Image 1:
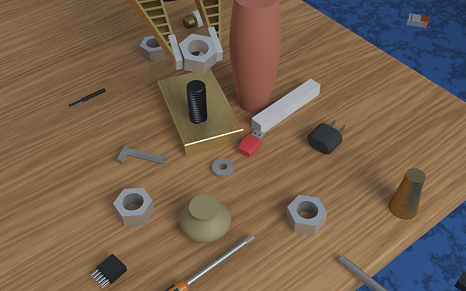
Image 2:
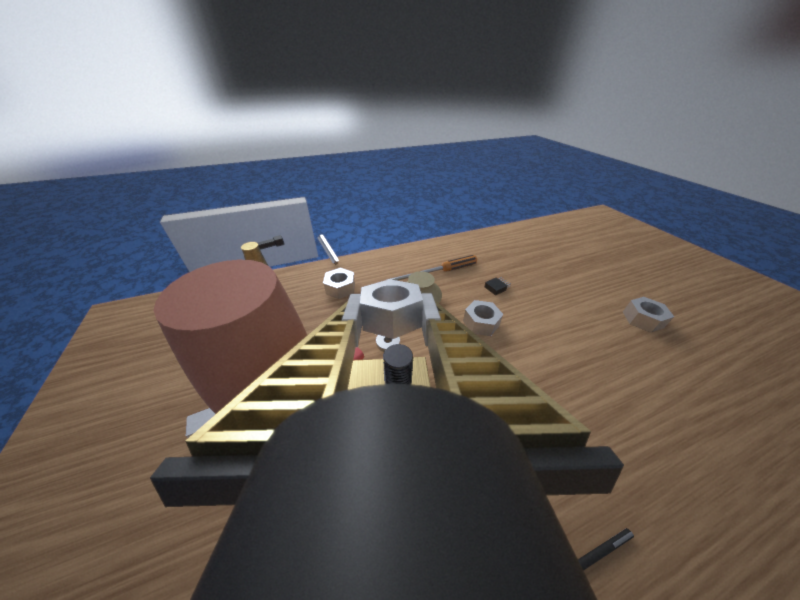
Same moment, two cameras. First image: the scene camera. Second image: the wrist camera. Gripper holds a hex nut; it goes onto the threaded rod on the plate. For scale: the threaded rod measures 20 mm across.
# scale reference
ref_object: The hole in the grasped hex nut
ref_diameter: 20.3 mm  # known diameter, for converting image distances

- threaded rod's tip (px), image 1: x=195, y=85
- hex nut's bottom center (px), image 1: x=197, y=59
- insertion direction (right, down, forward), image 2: [-0.01, 0.75, 0.66]
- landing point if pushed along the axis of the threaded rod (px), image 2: x=392, y=355

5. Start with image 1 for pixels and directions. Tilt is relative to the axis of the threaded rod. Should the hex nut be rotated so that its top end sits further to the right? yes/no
no

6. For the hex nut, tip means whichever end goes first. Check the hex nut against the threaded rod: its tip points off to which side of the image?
Left
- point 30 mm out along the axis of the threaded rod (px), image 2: x=398, y=322
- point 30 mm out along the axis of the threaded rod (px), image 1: x=194, y=62
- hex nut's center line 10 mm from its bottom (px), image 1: x=197, y=52
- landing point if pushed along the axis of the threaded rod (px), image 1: x=199, y=84
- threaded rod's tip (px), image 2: x=398, y=355

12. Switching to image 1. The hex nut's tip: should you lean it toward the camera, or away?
toward

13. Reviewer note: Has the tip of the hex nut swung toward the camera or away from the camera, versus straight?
The tip has swung 13° away from the camera.
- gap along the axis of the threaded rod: 32.3 mm
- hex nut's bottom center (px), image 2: x=391, y=320

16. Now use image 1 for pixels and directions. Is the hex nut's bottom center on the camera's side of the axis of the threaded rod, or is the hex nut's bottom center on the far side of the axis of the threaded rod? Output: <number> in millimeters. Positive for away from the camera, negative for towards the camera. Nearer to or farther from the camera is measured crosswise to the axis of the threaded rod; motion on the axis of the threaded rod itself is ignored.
1.1
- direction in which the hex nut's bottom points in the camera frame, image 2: [0.02, 0.88, 0.47]

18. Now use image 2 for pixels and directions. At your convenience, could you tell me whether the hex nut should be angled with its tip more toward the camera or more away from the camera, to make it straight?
Away

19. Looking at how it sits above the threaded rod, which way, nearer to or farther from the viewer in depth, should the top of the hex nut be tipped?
Toward the viewer
